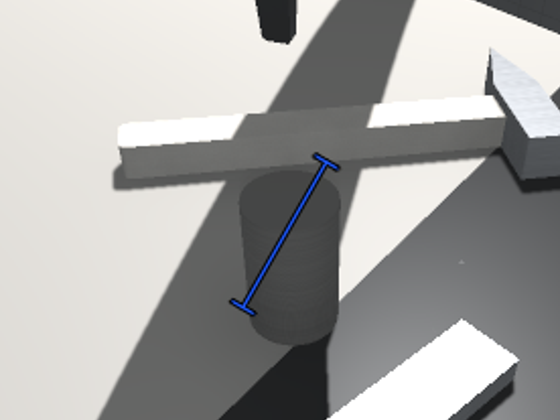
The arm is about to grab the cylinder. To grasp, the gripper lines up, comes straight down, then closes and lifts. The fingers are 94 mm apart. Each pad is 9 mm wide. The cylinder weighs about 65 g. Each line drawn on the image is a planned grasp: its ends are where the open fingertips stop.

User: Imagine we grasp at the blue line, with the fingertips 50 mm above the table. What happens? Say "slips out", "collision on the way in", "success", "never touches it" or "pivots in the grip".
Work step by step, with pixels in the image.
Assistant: Open fingertips: (242, 307) and (326, 162)
Way in: clear.
The fingers overlap it by 12 mm from their tips.
Width at the pads: 38 mm
Once gripped, the pads press on it head-on.
Weight: about 65 g
Center of mass: (292, 259), 0 mm horizontally from the middle of where it's gripped
The pads can hold that.
Answer: success
